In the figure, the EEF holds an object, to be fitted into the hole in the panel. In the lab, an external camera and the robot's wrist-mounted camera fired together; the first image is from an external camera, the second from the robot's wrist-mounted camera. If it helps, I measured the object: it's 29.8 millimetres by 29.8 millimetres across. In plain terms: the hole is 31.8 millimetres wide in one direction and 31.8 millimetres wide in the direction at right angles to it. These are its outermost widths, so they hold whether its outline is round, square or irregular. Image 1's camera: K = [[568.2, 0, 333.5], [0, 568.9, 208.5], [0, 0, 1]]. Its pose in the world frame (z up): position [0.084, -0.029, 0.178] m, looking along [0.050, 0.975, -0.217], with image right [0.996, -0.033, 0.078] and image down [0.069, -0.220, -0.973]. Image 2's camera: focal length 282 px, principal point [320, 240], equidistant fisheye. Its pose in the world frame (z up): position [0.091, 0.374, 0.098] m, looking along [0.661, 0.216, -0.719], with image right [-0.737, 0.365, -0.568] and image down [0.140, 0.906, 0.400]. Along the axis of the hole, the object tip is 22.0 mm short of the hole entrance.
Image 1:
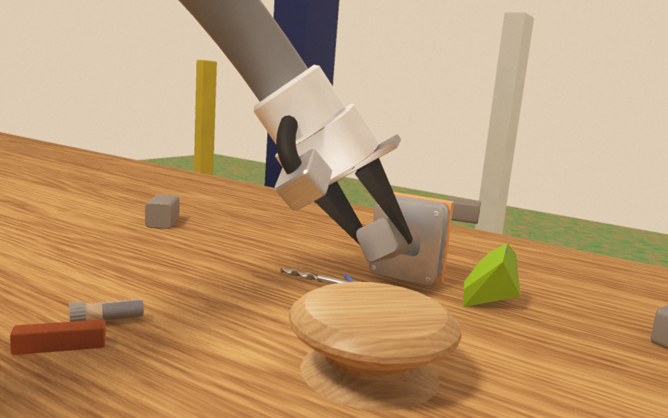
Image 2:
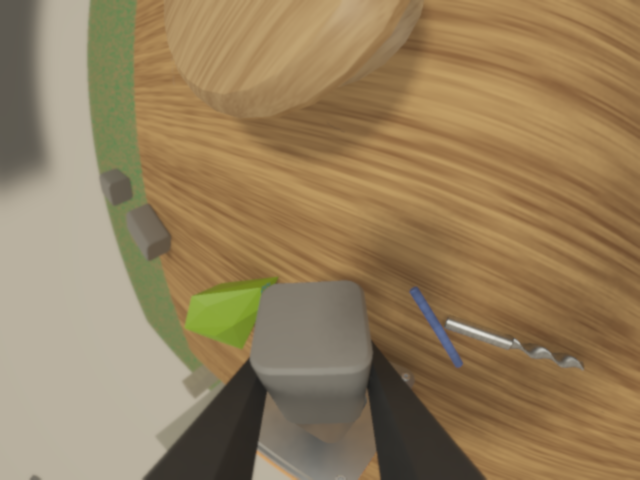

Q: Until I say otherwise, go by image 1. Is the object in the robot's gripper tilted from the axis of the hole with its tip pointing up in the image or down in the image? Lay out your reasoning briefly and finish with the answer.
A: Tip at [395, 238]
30 mm back along its center line: [383, 239]
If it were straight, that would be at [383, 245]
The difference has a component of 5.9 px up in the image
At about 1.17 px/mm, that's 5.9 / 1.17 = 5.0 mm
Its back end leans asin(5.0 / 30) = 10° that way, so its tip points down in the image
Answer: down
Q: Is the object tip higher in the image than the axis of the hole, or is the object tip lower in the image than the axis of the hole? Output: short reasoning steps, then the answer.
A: Tip at [395, 238], hole at [403, 237]
Gap along the axis ≈ 22.0 mm
Pushed straight in, it lands at [403, 233]
Its miss has a component of 4.5 px up in the image
Scale that way ≈ 1.07 px/mm
Offset = 4.5 / 1.07 = 4.2 mm
Answer: higher
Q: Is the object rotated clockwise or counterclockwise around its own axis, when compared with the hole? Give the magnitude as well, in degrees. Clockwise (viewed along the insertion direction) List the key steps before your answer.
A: Across its tip, its midline runs from [389, 223] to [401, 252]
Matched to the hole, that would run from [397, 222] to [393, 253]
So it's rolled about 34° counterclockwise
Answer: counterclockwise, 34 degrees
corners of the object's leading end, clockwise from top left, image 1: [376, 230], [402, 217], [415, 246], [388, 258]
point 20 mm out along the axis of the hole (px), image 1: [396, 242]
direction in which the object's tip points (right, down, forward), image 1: [0.42, 0.00, 0.91]
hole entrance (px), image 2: [325, 404]
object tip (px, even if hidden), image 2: [322, 389]
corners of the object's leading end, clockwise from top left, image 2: [289, 359], [355, 357], [359, 419], [285, 421]
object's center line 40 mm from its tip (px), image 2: [313, 336]
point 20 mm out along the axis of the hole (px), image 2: [326, 383]
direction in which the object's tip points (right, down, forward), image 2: [0.07, 0.79, 0.61]
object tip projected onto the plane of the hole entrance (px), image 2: [321, 412]
